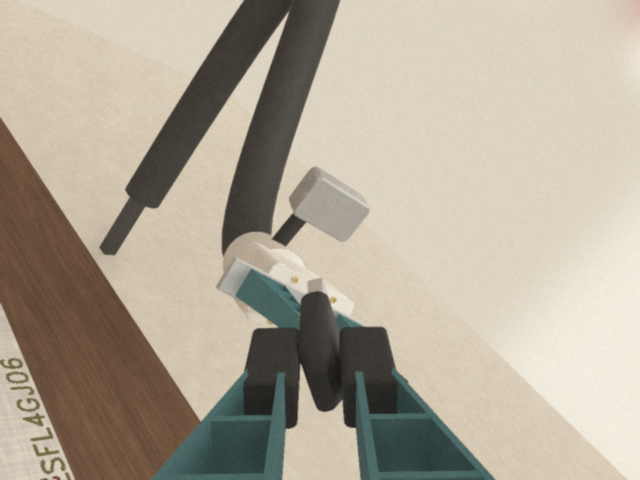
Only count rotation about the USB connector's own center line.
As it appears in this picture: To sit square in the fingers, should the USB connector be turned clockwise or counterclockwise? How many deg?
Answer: Clockwise, 14°
